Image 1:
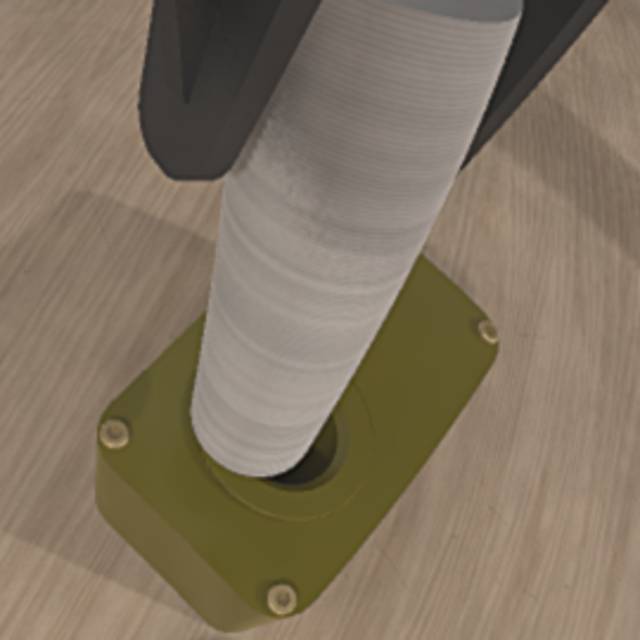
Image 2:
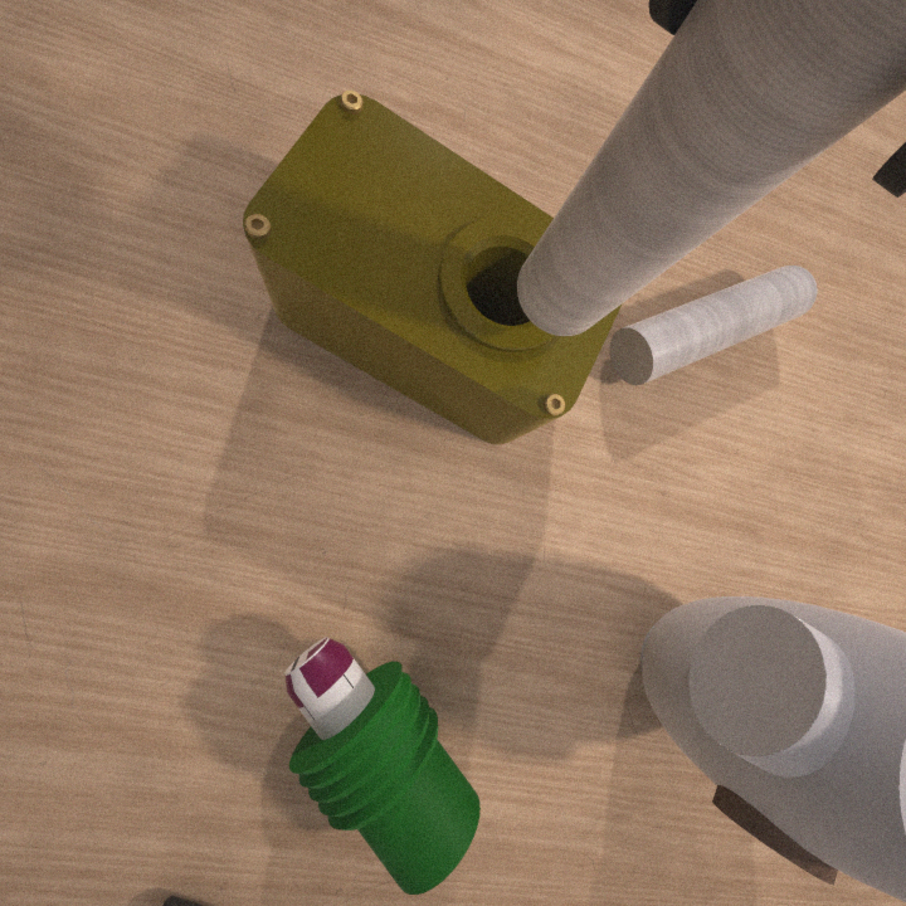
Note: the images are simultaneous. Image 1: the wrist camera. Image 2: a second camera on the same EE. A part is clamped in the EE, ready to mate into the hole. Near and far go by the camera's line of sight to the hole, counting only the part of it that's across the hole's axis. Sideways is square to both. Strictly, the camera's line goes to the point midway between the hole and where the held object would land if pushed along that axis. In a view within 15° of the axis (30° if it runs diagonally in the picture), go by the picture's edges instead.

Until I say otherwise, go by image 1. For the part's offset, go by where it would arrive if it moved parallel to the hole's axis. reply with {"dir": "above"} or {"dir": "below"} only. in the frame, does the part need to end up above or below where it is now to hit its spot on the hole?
{"dir": "above"}

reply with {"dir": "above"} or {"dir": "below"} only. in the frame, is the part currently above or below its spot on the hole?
{"dir": "below"}

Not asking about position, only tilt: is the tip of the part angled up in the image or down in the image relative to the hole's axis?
down

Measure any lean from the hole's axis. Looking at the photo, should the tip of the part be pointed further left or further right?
It should be pointed further left.

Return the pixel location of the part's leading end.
[252, 416]

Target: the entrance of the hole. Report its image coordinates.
[288, 425]

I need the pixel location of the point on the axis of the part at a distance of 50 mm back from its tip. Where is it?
[318, 224]

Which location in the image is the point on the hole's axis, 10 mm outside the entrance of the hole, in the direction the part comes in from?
[302, 406]

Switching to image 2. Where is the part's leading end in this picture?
[561, 291]

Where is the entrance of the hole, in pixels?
[509, 281]

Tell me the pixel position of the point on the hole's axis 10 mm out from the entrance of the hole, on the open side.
[522, 261]

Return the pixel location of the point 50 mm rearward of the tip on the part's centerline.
[719, 123]

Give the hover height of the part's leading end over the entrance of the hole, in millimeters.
15.0 mm

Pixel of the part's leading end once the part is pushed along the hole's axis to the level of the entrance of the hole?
[536, 318]

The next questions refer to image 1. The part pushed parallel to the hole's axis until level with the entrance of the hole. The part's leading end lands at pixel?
[235, 445]
